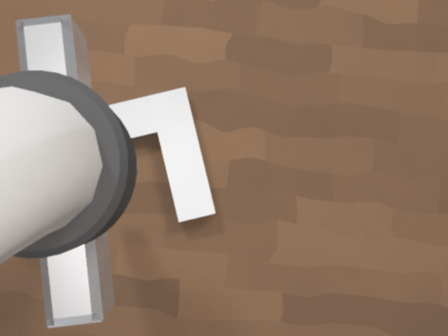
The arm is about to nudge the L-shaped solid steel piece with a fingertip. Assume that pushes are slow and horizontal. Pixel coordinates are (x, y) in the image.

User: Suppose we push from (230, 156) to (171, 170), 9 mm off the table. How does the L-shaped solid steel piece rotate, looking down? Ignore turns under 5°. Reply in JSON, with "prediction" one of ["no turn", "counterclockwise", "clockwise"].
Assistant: {"prediction": "clockwise"}
